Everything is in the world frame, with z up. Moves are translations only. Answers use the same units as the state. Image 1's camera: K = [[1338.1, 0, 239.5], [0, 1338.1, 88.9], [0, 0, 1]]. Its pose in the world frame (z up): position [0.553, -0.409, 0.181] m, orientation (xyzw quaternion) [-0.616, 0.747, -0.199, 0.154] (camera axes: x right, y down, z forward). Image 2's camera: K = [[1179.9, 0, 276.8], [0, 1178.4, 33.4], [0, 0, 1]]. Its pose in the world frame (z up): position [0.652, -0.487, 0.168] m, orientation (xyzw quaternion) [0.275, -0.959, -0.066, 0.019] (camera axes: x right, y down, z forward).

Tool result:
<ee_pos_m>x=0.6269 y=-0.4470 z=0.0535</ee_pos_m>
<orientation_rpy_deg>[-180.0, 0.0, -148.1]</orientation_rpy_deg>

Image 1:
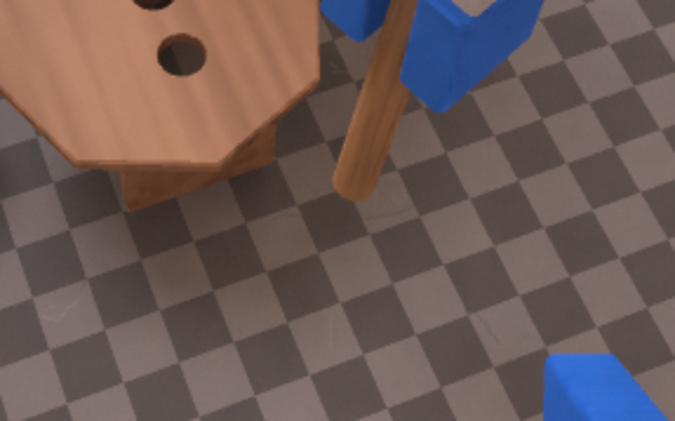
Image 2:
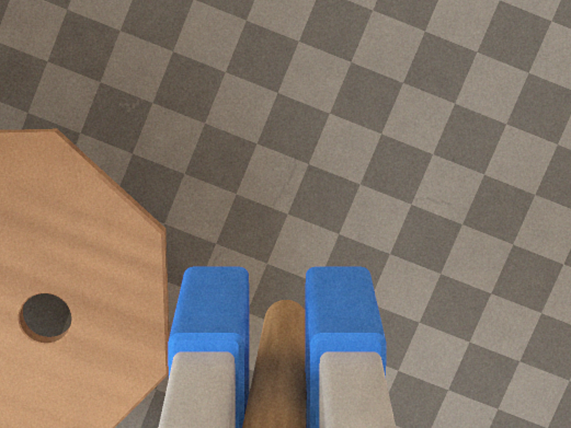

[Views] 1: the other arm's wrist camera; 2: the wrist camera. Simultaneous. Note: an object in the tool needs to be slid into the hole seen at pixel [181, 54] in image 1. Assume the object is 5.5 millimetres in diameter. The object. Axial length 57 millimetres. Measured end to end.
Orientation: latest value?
[-180.0, 0.0, -148.1]

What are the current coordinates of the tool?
x=0.6269 y=-0.4470 z=0.0535

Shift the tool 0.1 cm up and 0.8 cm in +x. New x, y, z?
x=0.6349 y=-0.4470 z=0.0545
